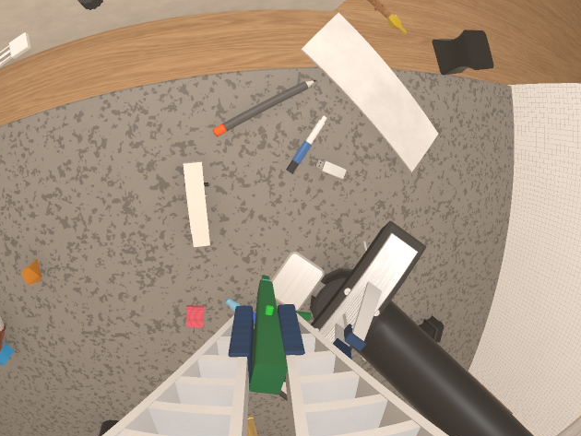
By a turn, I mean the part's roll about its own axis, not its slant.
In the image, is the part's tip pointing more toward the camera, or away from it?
away

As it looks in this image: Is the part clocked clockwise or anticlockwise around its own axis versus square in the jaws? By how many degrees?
clockwise, 12.0°
